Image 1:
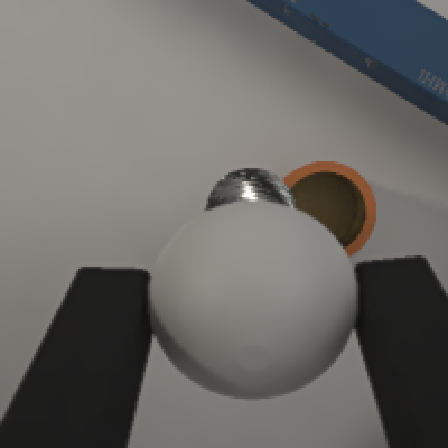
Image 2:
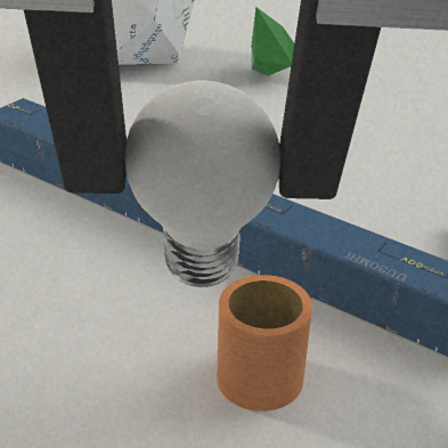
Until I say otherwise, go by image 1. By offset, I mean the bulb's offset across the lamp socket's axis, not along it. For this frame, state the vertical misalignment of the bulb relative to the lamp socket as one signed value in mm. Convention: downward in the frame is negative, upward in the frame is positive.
+2.1 mm
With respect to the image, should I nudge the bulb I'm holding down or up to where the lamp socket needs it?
down
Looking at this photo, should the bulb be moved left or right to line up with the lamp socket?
It should be moved right.
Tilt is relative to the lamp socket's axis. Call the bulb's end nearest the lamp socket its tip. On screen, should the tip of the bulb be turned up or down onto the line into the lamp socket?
down
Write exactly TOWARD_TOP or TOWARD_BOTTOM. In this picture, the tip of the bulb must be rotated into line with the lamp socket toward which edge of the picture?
TOWARD_BOTTOM
